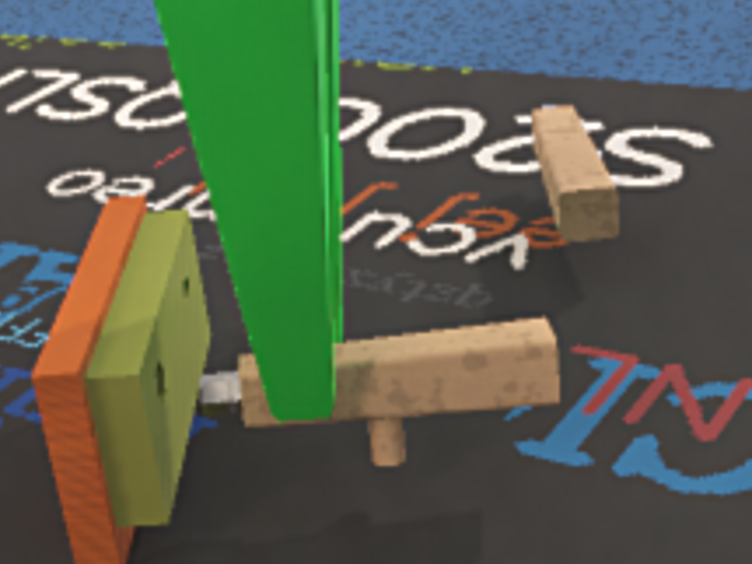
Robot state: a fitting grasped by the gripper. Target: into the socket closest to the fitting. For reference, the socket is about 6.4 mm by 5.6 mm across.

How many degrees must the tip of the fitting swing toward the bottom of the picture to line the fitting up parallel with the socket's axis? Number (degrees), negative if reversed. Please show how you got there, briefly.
Tip at (202,395)
30 mm back along its center line: (411,374)
If it were straight, that would be at (412,379)
The difference has a component of 5.0 px toward the top of the picture
At about 7.12 px/mm, that's 5.0 / 7.12 = 0.7 mm
Its rear end leans asin(0.7 / 30) = 1° that way, so its tip points toward the bottom of the picture
Answer: -1

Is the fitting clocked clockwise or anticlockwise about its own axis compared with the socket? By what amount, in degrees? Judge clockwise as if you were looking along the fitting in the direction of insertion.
Unclear from this view: somewhere between 40 deg clockwise and 0 deg. A closer look or another angle would help.
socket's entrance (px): (160,382)
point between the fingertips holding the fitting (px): (309,400)
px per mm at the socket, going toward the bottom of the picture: 7.0
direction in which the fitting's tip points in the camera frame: [-0.99, 0.11, 0.08]
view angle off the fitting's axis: 85 deg
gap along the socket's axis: 5.4 mm
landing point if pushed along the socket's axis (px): (165,398)
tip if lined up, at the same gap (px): (197,379)
